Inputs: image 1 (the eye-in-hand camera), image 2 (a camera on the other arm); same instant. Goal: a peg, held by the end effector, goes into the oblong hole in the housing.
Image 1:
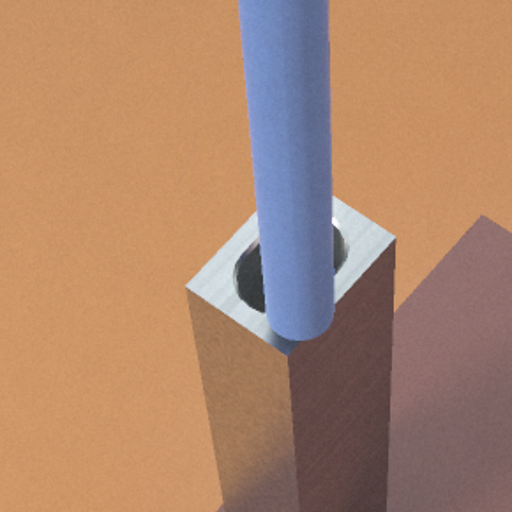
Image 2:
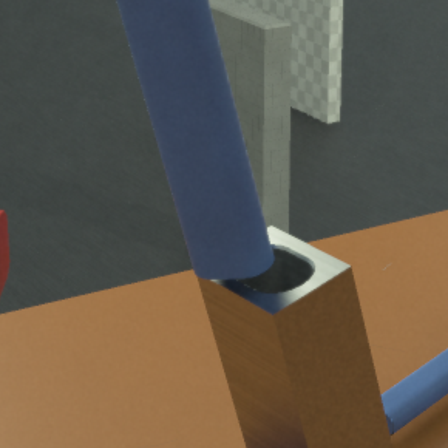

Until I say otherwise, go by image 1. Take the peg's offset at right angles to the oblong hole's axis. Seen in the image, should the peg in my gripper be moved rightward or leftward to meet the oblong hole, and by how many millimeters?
Leftward, 1 mm
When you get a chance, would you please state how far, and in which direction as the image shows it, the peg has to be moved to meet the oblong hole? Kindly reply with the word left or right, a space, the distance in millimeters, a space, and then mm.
left 1 mm
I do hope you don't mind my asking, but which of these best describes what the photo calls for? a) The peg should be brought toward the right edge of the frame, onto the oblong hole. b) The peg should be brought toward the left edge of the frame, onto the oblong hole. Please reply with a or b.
b
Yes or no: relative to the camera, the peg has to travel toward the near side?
No
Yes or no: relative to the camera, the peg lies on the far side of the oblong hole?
No
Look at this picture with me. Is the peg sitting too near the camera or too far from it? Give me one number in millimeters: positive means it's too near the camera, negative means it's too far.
+5 mm
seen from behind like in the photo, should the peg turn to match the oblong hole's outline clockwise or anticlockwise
clockwise
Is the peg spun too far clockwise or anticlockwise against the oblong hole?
anticlockwise
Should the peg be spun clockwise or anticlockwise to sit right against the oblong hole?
clockwise
